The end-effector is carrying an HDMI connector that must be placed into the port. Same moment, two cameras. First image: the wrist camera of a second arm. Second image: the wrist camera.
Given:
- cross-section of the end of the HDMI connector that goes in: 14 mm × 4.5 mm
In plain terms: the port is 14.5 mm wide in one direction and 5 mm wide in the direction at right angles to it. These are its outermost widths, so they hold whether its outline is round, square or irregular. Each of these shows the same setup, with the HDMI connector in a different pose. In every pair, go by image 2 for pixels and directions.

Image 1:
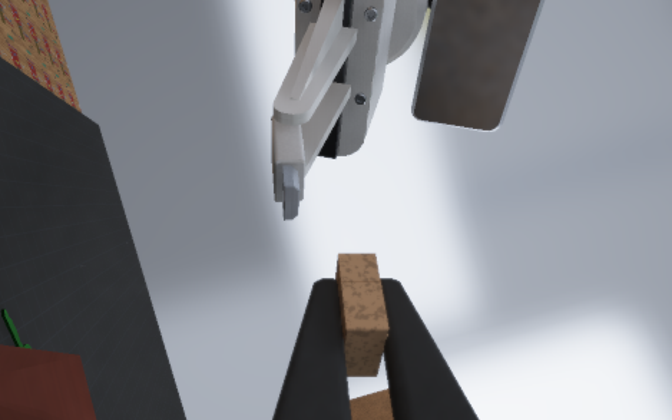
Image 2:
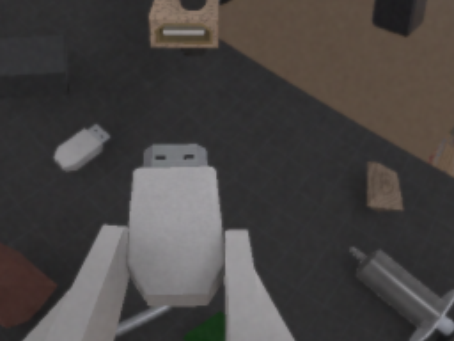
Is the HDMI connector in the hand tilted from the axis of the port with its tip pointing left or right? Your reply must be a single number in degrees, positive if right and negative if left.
-4.6
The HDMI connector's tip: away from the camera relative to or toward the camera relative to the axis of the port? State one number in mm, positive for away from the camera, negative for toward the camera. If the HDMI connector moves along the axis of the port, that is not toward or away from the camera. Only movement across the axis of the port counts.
15
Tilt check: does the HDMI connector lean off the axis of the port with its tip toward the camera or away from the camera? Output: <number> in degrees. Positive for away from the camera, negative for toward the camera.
-2.0

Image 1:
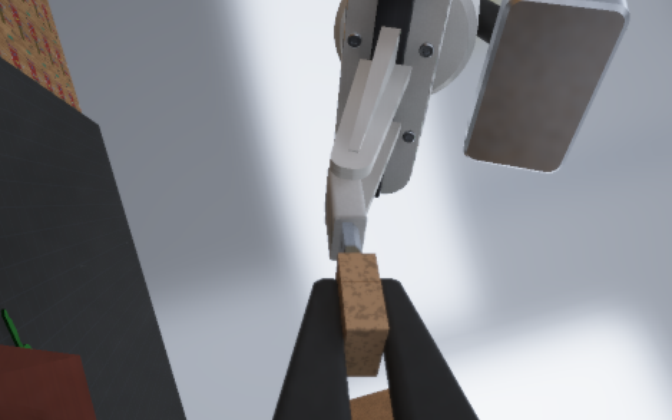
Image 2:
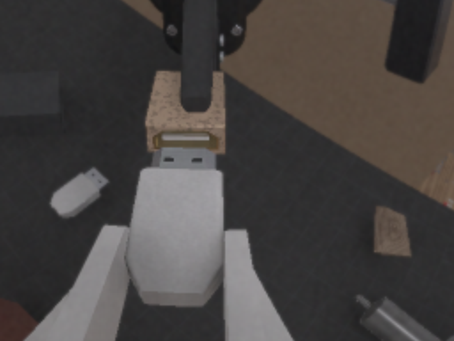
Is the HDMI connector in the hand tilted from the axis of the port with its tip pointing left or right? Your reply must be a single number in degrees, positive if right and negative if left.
0.0
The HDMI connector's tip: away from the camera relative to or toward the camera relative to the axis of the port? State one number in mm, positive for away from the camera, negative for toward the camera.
0
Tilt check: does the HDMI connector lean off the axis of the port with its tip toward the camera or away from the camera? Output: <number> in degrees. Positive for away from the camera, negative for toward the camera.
0.0

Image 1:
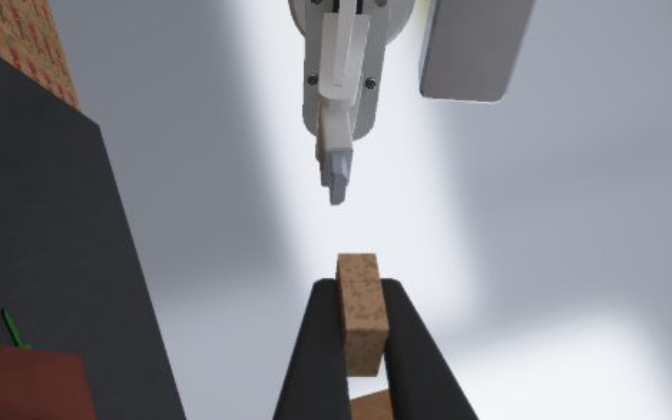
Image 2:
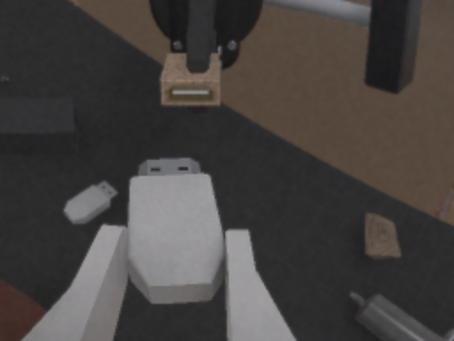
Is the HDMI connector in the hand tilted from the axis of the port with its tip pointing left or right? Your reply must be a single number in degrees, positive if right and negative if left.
-8.0
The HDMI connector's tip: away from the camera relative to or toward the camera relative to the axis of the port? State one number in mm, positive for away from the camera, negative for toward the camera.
1

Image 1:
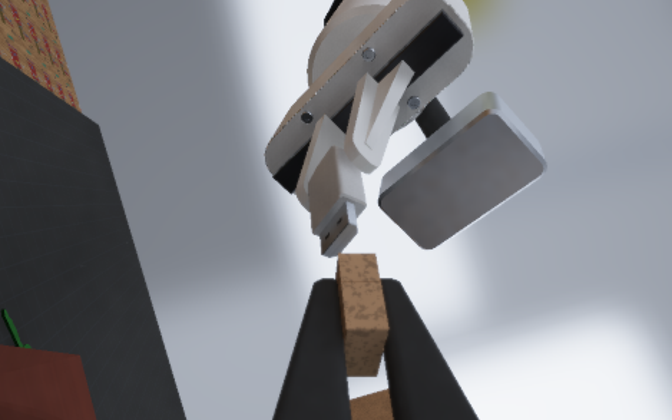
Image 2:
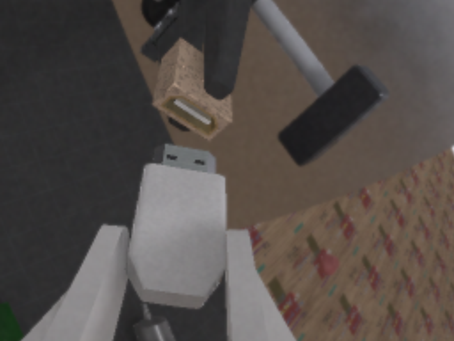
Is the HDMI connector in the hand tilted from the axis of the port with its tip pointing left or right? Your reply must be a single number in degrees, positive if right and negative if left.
0.3
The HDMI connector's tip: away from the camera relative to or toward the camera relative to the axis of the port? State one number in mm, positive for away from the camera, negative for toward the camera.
1
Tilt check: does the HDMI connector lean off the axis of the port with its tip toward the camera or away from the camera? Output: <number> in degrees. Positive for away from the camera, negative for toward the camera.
-0.3
